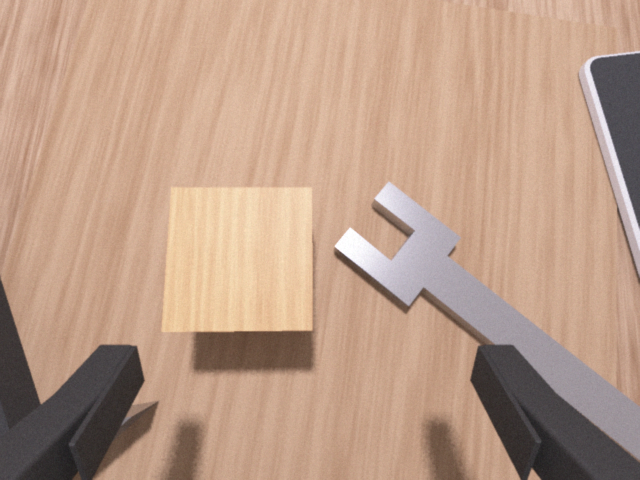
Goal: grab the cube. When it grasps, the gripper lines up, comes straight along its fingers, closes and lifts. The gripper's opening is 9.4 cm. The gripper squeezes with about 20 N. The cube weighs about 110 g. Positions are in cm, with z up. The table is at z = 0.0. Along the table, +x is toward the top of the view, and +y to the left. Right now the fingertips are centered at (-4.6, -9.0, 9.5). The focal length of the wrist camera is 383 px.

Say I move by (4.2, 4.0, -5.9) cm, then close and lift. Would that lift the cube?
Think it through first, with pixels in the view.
Open fingertips: (116, 250) and (324, 251)
Their height above the table: 3.6 cm
Way in: clear.
The fingers overlap it by 3.1 cm from their tips.
Width at the pads: 5.7 cm
Once gripped, the pads press on it head-on.
Weight: about 110 g
Center of mass: (250, 265)
The pads can hold that.
Answer: Yes.

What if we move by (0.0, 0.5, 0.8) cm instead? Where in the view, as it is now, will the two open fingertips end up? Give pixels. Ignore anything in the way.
(109, 366) and (468, 366)

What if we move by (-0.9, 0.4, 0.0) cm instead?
(123, 396) and (461, 394)

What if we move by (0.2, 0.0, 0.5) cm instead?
(134, 357) and (479, 357)
